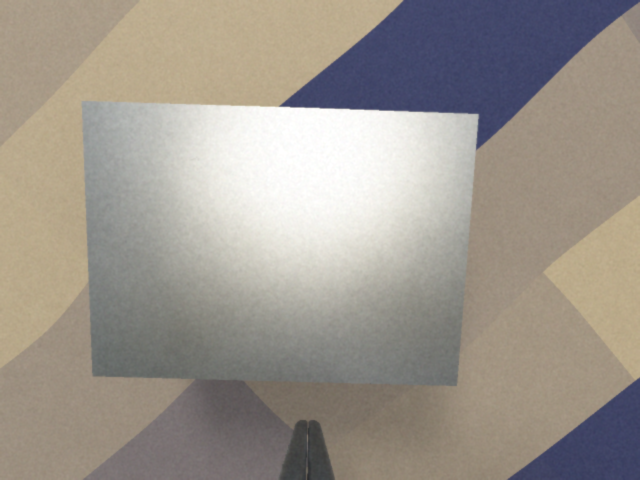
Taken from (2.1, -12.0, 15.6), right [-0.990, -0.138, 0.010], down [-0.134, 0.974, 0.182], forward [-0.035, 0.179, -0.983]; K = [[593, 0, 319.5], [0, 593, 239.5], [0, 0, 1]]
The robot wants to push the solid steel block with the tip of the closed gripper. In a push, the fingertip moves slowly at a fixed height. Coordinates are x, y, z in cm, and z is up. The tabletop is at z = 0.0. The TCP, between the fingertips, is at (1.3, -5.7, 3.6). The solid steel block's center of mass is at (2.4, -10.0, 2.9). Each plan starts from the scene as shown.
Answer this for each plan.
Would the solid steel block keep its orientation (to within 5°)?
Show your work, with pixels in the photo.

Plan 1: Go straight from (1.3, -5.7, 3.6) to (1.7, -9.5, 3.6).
Center of mass: (286, 223)
Path: (307, 427) to (313, 256)
Looking along the push, its line passes 0.6 cm right of the center of mass.
Pushing on the right turns it counterclockwise.
Answer: No

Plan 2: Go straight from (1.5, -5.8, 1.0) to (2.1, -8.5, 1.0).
Center of mass: (286, 223)
Path: (304, 372) to (294, 268)
The line of the push goes through the center of mass.
That leaves almost no lever to turn it.
Answer: Yes

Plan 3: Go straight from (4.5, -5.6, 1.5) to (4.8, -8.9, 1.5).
Center of mass: (286, 223)
Path: (183, 372) to (182, 242)
Looking along the push, its line passes 2.5 cm left of the center of mass.
Pushing on the left turns it clockwise.
Answer: No

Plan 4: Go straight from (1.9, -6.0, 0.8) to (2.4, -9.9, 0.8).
Center of mass: (286, 223)
Path: (287, 361) to (290, 214)
The line of the push goes through the center of mass.
That leaves almost no lever to turn it.
Answer: Yes

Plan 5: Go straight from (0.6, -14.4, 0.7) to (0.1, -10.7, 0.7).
Center of mass: (286, 223)
Path: (387, 39) to (384, 192)
Looking along the push, its line passes 2.4 cm left of the center of mass.
Pushing on the left turns it clockwise.
Answer: No
